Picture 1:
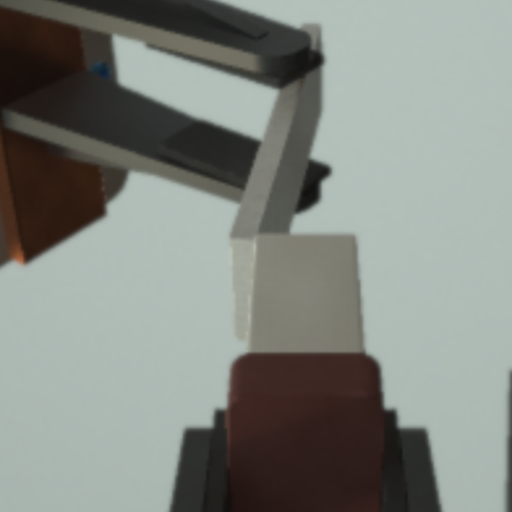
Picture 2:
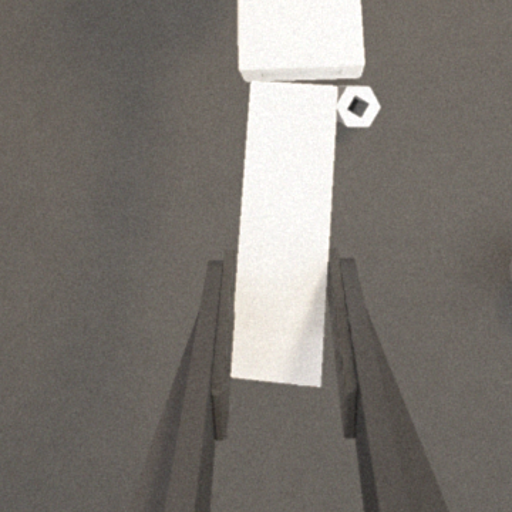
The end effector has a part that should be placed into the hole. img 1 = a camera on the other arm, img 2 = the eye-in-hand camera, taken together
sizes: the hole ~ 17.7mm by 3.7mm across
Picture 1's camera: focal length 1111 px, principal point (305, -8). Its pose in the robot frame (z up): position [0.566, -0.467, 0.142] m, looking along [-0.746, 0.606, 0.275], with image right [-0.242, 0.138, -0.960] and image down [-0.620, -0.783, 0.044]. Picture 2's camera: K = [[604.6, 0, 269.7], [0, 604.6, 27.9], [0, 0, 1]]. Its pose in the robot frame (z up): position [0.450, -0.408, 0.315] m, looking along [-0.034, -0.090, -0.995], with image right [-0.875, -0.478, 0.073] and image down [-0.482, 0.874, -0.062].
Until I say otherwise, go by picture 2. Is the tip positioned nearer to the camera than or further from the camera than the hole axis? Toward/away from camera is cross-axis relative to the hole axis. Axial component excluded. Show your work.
Picture 2: tip at (294, 84), hole at (301, 73)
Picture 1: tip at (244, 292), hole at (305, 320)
Let g be the gap along the axis, d the offset away from picture 2's camera, and s the offset to the right in picture 2
s ≈ -1.6 mm
In picture 2 it looks 2.0 mm out along the axis: 0.97 g + 0.22 d = 2.0
In picture 1 it looks -7.9 mm across the axis (right is positive): 1.0 d + 0.02 s = -7.9
Solving: g = 3.8 mm, d = -7.9 mm
Answer: Nearer
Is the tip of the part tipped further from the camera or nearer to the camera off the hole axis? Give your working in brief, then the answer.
If it were straight, the part would be seen about 78° from end-on
It's seen about 87° from end-on
Its rear end leans 87 - 78 = 9° further from the camera, so its tip points nearer to the camera
Answer: Nearer
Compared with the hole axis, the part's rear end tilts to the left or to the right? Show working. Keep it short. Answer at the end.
Tip at (294, 84)
50 mm back along its center line: (277, 341)
If it were straight, that would be at (302, 355)
The difference has a component of 26.0 px to the left
At about 5.32 px/mm, that's 26.0 / 5.32 = 4.9 mm
Its rear end leans asin(4.9 / 50) = 6° that way, so its tip points to the right
Answer: Left
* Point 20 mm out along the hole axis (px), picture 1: (305, 231)
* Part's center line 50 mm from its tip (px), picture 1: (306, 87)
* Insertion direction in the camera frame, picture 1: [0.00, 0.37, -0.93]
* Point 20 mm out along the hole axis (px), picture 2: (304, 166)
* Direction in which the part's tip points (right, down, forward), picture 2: [0.07, -0.99, 0.13]
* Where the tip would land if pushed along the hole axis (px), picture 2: (293, 65)
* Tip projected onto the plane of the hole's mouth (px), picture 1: (242, 311)
